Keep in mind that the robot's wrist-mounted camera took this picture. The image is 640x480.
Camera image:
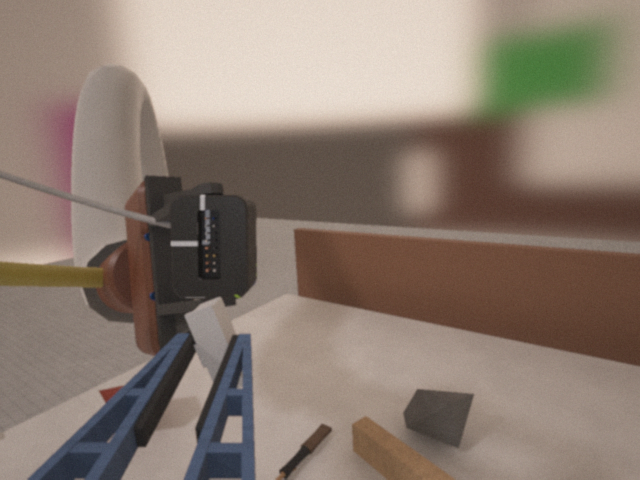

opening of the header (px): (209, 244)
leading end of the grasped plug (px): (223, 334)
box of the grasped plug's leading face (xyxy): [198, 296, 248, 372]
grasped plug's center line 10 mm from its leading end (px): (218, 344)
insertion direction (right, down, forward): [0.00, -0.07, 1.00]
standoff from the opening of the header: 16.2 mm
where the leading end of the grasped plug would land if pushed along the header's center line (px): (234, 321)
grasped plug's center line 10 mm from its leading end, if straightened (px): (216, 344)
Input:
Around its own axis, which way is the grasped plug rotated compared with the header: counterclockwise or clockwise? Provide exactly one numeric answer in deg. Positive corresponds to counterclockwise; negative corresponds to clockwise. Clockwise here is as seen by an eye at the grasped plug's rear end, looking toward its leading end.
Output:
20.6
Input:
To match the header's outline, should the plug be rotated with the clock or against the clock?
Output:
with
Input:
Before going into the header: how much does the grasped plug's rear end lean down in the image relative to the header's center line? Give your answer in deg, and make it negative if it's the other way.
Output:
0.6
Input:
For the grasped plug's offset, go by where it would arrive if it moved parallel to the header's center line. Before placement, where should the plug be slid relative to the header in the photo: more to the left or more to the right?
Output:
It should be slid more to the left.
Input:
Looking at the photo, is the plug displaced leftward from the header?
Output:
No
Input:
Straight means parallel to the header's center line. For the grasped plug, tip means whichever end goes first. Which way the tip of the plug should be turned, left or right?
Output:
It should be turned to the right.
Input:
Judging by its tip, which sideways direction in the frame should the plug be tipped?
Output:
Right
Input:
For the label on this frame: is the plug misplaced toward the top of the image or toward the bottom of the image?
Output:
Bottom
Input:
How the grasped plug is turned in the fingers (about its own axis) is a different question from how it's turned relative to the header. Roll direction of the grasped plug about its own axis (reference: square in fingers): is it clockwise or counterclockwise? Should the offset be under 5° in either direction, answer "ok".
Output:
counterclockwise
